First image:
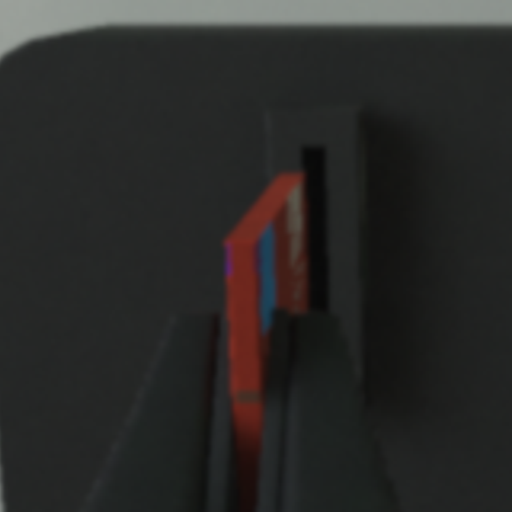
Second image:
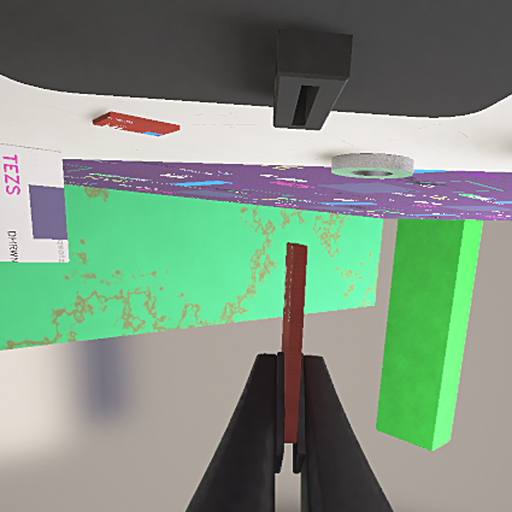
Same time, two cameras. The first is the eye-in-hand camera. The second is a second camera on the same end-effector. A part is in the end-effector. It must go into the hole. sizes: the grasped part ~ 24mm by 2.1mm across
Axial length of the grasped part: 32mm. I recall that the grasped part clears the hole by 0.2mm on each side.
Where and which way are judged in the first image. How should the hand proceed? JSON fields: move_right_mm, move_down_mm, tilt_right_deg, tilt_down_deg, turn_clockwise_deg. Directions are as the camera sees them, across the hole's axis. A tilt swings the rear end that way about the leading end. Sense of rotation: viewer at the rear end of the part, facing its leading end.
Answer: {"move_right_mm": -0.1, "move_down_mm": 0.2, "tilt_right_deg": 0, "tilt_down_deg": 0, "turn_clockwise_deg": 0}
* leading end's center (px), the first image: (296, 309)
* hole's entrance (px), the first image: (316, 266)
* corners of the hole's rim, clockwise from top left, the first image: (301, 145), (326, 145), (331, 381), (307, 381)
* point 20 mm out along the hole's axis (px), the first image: (296, 308)
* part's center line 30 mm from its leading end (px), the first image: (252, 404)
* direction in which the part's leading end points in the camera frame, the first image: [0.00, -0.29, 0.96]
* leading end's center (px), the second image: (295, 243)
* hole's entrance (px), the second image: (303, 108)
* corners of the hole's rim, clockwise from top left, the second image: (301, 85), (319, 86), (304, 126), (291, 125)
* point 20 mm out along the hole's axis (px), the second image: (296, 237)
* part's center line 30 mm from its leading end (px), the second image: (287, 406)
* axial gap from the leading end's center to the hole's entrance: 21 mm
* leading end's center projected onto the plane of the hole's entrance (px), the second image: (302, 109)
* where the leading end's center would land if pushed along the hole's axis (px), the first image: (317, 264)
